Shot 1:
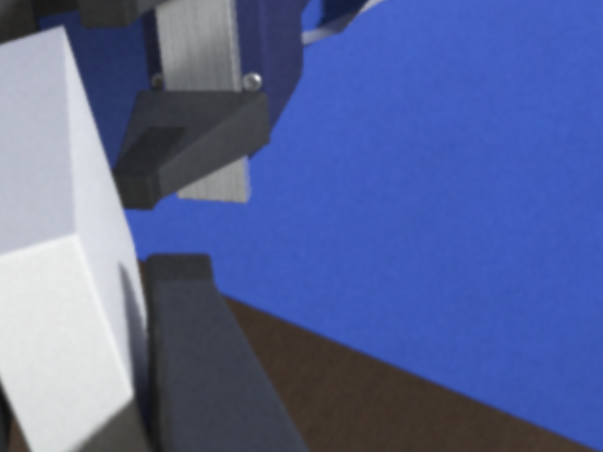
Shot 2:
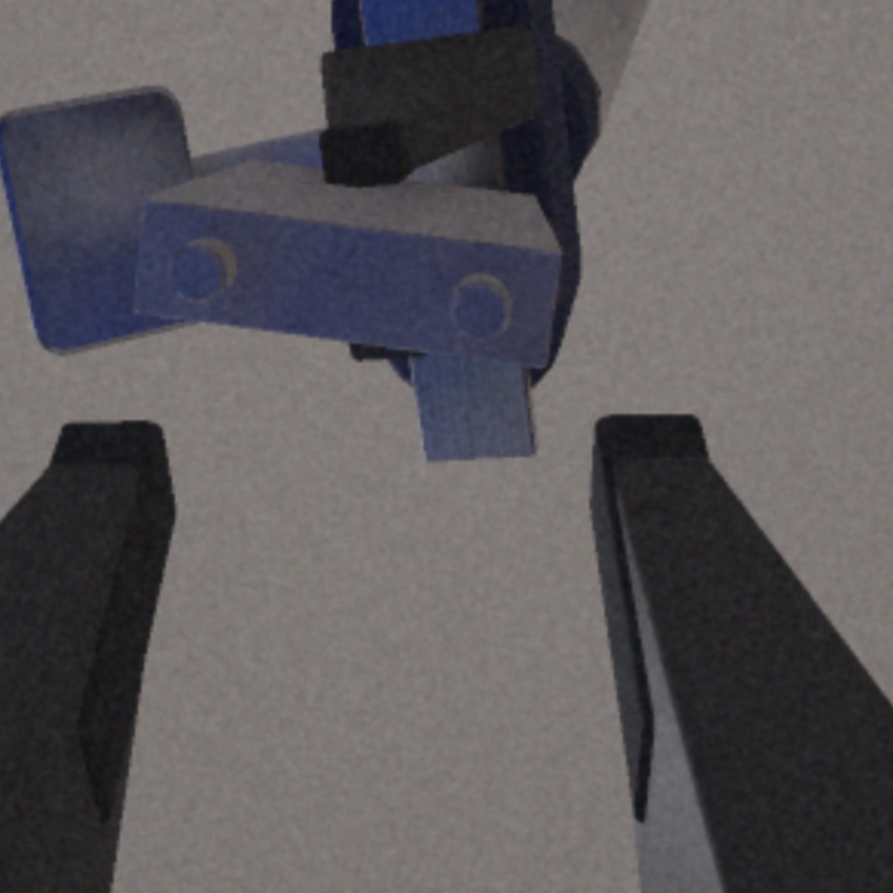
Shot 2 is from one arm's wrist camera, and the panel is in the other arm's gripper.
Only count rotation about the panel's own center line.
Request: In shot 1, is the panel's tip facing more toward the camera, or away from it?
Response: Away
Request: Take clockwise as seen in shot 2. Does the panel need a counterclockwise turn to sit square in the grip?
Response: Yes
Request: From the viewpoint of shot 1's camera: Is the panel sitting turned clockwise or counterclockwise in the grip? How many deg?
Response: Counterclockwise, 15 deg
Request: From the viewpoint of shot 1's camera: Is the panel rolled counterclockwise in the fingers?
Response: Yes
